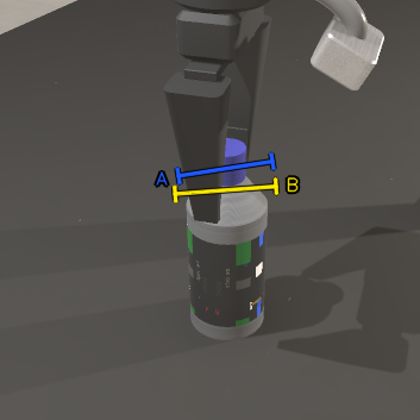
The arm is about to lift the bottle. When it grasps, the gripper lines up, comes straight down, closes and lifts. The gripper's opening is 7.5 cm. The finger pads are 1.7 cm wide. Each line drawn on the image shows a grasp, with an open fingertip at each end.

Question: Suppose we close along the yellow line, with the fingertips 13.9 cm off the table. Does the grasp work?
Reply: No
